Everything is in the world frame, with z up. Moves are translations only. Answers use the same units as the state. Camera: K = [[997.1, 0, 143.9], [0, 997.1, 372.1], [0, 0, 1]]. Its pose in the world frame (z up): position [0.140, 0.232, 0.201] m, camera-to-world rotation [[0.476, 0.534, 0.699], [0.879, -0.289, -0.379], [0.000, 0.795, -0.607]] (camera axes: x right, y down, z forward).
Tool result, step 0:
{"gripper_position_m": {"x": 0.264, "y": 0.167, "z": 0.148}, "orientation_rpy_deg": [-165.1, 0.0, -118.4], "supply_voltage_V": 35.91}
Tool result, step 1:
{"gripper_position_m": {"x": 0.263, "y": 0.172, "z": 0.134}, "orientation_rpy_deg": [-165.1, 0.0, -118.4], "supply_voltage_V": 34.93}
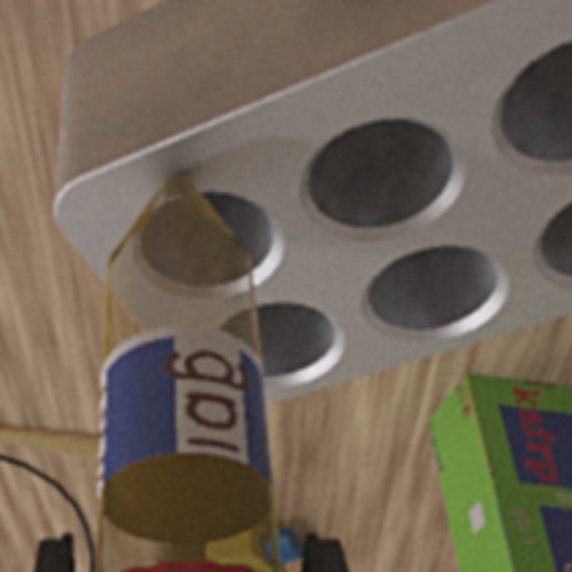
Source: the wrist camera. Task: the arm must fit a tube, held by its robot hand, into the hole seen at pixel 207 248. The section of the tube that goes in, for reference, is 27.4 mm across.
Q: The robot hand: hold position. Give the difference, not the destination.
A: {"x": 0.000, "y": 0.000, "z": 0.000}

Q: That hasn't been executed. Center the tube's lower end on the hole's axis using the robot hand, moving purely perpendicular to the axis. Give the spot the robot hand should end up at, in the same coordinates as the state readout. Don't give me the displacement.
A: {"x": 0.282, "y": 0.170, "z": 0.134}
